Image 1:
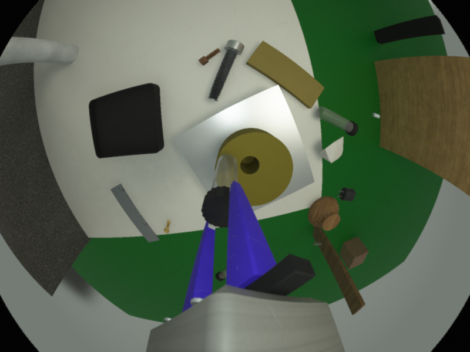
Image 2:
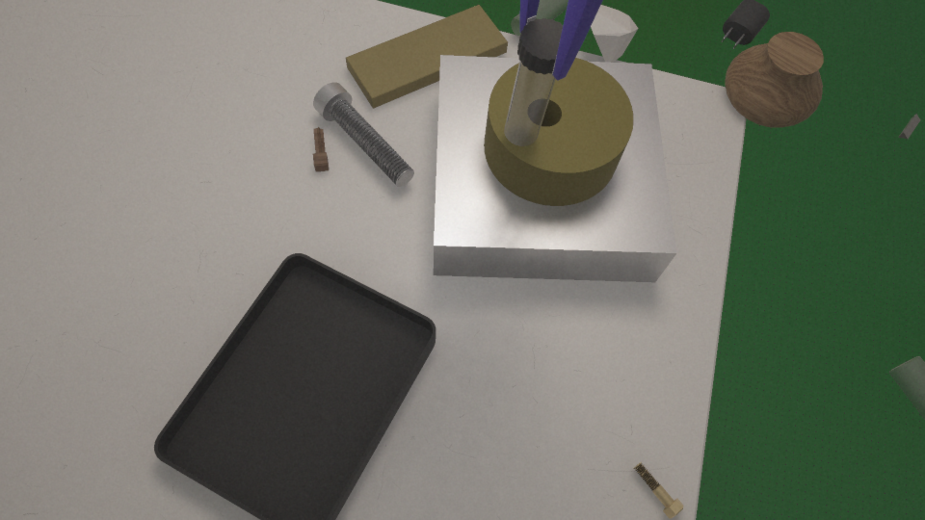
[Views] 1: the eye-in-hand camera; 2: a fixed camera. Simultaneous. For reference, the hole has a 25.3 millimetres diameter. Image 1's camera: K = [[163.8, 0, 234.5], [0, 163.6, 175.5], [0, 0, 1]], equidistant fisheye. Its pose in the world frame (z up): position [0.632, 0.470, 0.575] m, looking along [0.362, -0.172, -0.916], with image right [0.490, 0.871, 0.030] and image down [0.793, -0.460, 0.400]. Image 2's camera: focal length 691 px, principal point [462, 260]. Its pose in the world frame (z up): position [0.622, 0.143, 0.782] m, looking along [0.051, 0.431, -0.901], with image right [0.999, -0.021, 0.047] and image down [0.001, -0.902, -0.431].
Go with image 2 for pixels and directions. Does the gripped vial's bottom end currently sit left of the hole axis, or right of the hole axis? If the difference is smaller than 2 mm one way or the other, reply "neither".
Left
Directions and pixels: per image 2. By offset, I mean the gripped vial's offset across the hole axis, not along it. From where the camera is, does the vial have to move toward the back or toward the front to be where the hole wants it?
back
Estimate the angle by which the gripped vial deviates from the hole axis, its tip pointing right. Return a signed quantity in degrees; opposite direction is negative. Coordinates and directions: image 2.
-2
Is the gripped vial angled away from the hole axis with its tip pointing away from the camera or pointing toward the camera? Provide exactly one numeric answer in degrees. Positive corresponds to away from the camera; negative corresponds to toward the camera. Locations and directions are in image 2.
2
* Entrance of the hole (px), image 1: [249, 165]
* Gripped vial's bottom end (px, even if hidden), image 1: [227, 162]
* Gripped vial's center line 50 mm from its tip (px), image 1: [225, 182]
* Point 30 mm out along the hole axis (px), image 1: [252, 174]
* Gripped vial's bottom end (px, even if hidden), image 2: [521, 132]
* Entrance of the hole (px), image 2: [544, 112]
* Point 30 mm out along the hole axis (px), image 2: [551, 85]
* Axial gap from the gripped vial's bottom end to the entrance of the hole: 6.5 mm
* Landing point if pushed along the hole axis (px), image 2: [519, 137]
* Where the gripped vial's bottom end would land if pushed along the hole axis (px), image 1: [227, 161]
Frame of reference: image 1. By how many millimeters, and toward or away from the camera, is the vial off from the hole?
10.4 mm toward the camera.
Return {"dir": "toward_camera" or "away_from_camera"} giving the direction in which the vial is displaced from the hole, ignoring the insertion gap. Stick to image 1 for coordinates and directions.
{"dir": "toward_camera"}
